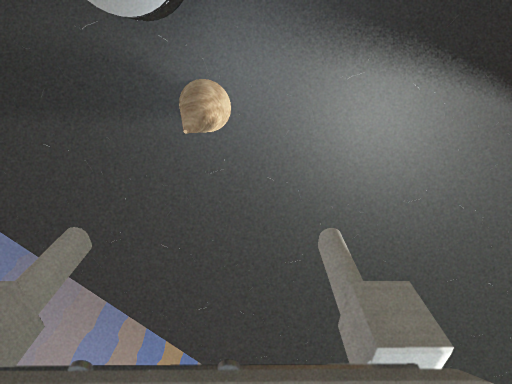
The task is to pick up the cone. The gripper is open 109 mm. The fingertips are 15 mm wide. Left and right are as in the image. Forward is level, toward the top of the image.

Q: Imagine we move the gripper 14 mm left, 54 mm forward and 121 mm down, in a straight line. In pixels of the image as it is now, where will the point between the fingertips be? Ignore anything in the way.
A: (205, 86)

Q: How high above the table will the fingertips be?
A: 35 mm

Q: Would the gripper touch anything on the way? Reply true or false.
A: false
